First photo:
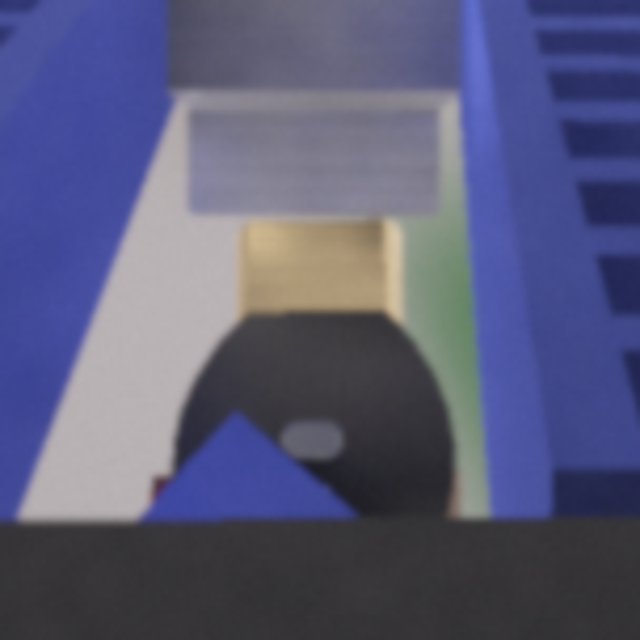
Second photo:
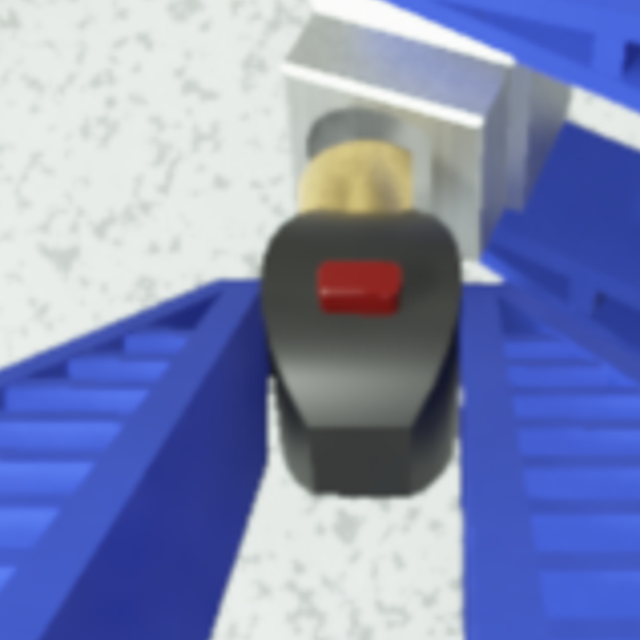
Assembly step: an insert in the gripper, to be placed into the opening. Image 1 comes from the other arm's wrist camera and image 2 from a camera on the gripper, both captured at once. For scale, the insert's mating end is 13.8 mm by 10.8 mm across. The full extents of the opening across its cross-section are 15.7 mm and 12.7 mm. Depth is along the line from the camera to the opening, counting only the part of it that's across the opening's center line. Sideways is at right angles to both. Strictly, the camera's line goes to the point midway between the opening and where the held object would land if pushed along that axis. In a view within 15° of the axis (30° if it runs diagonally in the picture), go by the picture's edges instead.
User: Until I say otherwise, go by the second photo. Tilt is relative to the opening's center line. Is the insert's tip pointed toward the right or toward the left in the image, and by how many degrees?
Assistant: Toward the left, 19°
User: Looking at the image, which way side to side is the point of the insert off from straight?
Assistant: Left
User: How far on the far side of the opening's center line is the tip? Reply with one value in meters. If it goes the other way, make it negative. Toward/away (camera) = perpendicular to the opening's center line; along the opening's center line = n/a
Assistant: 0.0000
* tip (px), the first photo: [319, 227]
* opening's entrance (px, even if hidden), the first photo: [319, 195]
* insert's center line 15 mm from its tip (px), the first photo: [319, 410]
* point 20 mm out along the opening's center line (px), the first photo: [319, 431]
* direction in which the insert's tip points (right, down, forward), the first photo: [-0.02, -0.97, 0.25]
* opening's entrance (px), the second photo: [381, 170]
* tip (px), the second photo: [372, 189]
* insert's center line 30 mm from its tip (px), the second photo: [361, 450]
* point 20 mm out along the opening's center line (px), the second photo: [301, 322]
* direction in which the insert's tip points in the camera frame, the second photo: [-0.02, -0.84, 0.54]
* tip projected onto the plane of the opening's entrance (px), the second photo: [382, 170]
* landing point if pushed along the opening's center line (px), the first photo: [319, 195]
